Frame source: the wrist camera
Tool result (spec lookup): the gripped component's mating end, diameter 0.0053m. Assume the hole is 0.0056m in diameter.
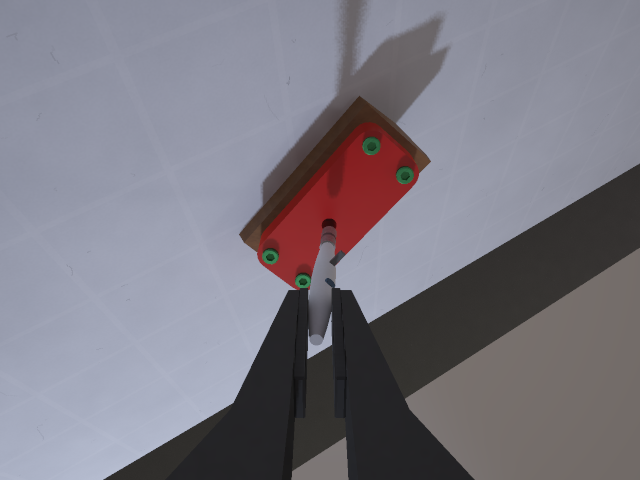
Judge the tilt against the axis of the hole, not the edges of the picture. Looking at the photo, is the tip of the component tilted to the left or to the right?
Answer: To the right.

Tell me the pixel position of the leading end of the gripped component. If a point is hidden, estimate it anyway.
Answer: (329, 231)

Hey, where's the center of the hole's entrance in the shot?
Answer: (329, 225)

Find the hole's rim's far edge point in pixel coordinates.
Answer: (329, 232)

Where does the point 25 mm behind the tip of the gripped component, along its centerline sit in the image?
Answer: (325, 263)

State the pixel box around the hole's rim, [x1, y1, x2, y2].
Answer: [321, 218, 336, 232]

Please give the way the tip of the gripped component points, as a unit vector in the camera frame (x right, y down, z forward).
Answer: [0.07, -0.42, 0.91]

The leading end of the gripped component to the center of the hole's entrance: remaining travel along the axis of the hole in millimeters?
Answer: 5.6 mm

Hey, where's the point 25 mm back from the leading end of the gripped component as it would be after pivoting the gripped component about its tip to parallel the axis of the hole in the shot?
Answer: (330, 262)

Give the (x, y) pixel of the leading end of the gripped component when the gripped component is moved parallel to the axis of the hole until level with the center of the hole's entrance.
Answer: (329, 225)
